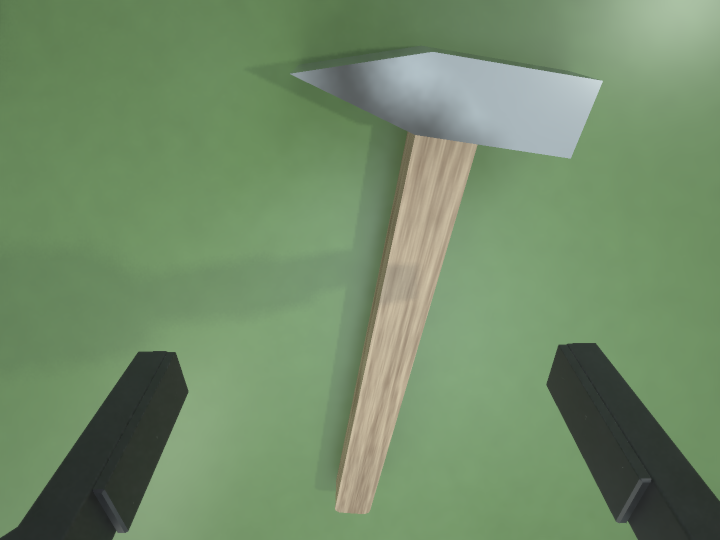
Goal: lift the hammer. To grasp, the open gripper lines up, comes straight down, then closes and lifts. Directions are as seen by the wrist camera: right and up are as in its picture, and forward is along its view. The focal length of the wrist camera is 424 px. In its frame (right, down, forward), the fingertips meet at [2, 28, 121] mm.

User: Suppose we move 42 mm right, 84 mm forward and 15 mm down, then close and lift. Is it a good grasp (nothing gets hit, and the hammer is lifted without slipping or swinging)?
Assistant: No

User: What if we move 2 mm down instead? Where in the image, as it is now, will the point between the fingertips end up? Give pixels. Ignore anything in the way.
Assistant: [367, 375]

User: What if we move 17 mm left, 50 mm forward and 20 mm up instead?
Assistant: [323, 289]

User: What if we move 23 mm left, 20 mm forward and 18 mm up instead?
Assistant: [296, 299]
